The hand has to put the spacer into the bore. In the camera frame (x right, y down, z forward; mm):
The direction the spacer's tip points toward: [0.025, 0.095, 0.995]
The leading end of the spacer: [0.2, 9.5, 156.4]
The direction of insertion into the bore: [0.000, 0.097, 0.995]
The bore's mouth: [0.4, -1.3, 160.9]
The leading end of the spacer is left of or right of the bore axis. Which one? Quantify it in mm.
0.2 mm left

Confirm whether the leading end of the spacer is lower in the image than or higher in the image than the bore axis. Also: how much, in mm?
11.2 mm lower

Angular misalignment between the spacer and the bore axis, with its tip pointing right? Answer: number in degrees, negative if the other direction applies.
1
